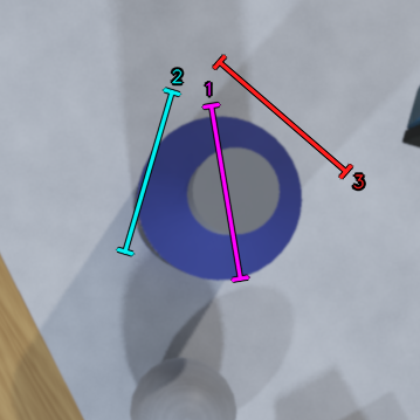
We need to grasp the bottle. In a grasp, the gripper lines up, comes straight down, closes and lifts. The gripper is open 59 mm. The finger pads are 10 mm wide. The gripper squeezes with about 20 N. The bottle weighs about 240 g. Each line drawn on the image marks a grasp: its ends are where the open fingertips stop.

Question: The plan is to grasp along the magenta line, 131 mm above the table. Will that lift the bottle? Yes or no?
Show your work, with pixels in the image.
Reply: Open fingertips: (211, 105) and (240, 278)
Way in: clear.
The fingers overlap it by 11 mm from their tips.
Width at the pads: 27 mm
Once gripped, the pads press on it head-on.
Weight: about 240 g
Center of mass: (208, 203), 2 mm horizontally from the middle of where it's gripped
The pads can hold that.
Answer: Yes
